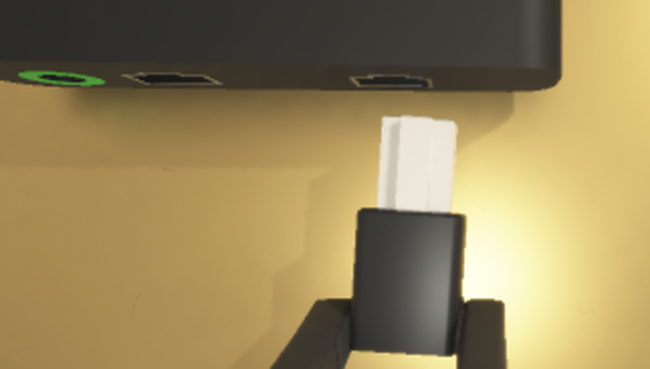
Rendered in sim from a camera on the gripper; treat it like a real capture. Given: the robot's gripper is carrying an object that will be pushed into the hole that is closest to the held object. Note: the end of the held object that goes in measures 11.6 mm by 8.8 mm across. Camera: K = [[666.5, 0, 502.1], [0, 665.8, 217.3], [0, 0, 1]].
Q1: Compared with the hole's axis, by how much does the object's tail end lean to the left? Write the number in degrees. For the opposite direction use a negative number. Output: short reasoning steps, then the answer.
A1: Tip at (421, 120)
30 mm back along its center line: (409, 300)
If it were straight, that would be at (421, 300)
The difference has a component of 11.2 px to the left
At about 6.03 px/mm, that's 11.2 / 6.03 = 1.9 mm
Its tail end leans asin(1.9 / 30) = 4° that way, so its tip points to the right
So: +4
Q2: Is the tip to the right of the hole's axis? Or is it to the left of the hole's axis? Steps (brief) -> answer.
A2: Tip at (421, 120), hole at (392, 82)
Gap along the axis ≈ 7.0 mm
Pushed straight in, it lands at (421, 79)
Its miss has a component of 28.1 px to the right
Scale that way ≈ 6.0 px/mm
Offset = 28.1 / 6.0 = 4.7 mm
So: Right
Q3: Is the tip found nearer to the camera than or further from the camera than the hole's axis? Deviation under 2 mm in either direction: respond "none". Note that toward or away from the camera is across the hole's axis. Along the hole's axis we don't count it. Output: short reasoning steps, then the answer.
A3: Tip at (421, 120), hole at (392, 82)
Gap along the axis ≈ 7.0 mm
Pushed straight in, it lands at (421, 79)
Its miss has a component of 4.1 px nearer to the camera
Scale that way ≈ 1.08 px/mm
Offset = 4.1 / 1.08 = 3.8 mm
So: Nearer
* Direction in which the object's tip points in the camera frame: [0.06, -1.00, -0.02]
